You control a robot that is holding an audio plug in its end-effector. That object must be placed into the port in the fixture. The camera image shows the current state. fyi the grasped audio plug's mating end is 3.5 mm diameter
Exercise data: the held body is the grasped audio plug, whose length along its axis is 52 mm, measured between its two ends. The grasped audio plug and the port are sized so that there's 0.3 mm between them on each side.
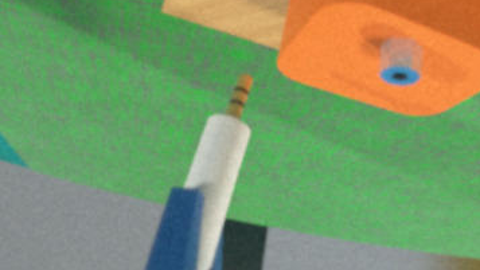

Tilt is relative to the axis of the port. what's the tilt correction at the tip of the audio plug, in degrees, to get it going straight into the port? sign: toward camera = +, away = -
+8°
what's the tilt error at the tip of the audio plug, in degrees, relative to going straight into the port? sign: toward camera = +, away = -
-8°
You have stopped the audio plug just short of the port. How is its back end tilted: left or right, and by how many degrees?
Left, 5°
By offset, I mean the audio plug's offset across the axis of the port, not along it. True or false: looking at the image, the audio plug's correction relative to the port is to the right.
True
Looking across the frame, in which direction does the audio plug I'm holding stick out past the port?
To the left.
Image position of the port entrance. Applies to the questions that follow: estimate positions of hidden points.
(399, 76)
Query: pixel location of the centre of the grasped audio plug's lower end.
(246, 76)
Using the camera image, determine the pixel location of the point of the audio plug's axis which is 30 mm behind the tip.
(207, 190)
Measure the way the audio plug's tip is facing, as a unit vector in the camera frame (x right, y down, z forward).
[0.16, -0.82, 0.55]
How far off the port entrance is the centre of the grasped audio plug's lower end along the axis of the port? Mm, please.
3.4 mm
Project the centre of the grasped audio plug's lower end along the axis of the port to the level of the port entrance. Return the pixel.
(249, 64)
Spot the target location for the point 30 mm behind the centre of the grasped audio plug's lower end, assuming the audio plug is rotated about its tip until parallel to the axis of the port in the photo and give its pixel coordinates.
(222, 199)
